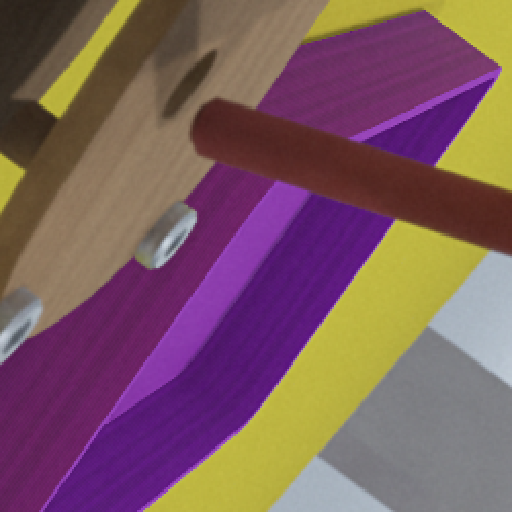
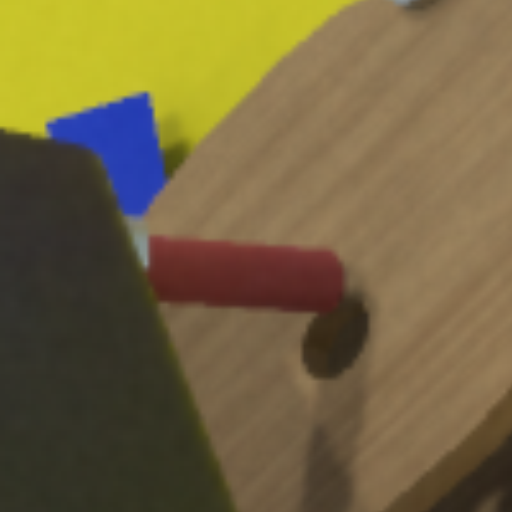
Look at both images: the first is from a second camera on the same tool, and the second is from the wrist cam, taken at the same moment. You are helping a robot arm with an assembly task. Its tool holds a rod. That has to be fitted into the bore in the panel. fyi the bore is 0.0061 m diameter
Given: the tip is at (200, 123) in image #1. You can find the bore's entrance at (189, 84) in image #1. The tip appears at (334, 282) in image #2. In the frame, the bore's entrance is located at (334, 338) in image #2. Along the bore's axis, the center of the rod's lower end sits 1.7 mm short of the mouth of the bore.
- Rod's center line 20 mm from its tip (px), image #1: (460, 207)
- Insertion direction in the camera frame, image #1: [-0.80, -0.60, -0.03]
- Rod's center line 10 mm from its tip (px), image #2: (203, 272)
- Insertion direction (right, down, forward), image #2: [0.80, 0.42, 0.42]
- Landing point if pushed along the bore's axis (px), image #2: (352, 292)
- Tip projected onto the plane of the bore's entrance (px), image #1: (180, 109)
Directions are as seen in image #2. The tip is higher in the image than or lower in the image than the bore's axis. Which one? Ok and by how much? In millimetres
Higher, 3.3 mm
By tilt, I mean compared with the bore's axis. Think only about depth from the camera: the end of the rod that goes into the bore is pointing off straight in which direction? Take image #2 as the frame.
Toward the camera
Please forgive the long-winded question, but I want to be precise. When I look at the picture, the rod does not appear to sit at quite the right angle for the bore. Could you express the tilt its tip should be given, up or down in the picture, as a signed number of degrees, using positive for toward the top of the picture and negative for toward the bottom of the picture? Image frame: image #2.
-21°
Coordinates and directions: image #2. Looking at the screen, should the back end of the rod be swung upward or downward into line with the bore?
upward
